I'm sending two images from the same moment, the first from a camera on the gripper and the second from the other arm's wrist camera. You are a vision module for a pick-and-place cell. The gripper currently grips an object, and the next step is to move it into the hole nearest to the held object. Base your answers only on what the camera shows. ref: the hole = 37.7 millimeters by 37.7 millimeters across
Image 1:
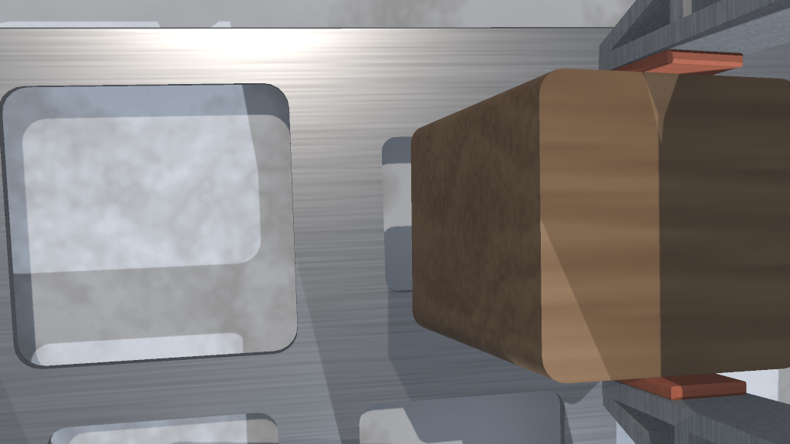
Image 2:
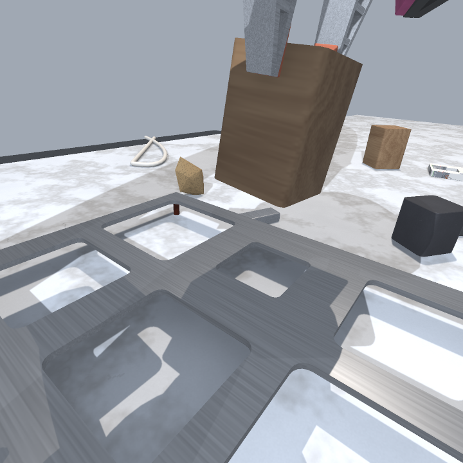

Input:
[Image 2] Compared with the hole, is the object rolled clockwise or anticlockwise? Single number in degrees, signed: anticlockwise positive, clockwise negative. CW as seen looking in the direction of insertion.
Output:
-2

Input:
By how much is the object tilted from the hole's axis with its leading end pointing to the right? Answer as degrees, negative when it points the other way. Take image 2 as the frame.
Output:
-7

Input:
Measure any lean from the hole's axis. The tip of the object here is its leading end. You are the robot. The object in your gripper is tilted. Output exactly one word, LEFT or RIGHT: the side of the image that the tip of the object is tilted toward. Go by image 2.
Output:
LEFT

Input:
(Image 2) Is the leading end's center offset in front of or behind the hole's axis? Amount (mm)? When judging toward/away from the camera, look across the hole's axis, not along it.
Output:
behind, 0.9 mm

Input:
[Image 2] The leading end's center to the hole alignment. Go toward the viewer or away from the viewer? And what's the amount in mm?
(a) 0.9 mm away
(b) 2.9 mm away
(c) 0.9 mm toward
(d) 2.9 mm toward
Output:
c

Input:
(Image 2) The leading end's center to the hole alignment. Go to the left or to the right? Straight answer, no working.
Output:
right

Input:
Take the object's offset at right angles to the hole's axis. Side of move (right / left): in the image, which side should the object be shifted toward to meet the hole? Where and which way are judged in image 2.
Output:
Right
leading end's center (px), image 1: (506, 226)
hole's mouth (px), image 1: (459, 213)
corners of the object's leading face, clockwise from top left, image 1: (410, 125), (593, 129), (595, 321), (412, 329)
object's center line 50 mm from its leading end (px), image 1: (664, 224)
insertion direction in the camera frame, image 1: [-0.16, -0.07, 0.98]
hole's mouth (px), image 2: (263, 265)
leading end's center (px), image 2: (268, 185)
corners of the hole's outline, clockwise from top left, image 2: (212, 267), (254, 240), (312, 263), (276, 299)
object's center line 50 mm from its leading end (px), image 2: (298, 60)
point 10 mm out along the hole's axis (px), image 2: (265, 249)
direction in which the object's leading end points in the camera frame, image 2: [-0.17, 0.87, 0.46]
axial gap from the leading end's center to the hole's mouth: 43.4 mm
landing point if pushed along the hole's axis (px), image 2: (260, 264)
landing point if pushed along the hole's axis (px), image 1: (452, 213)
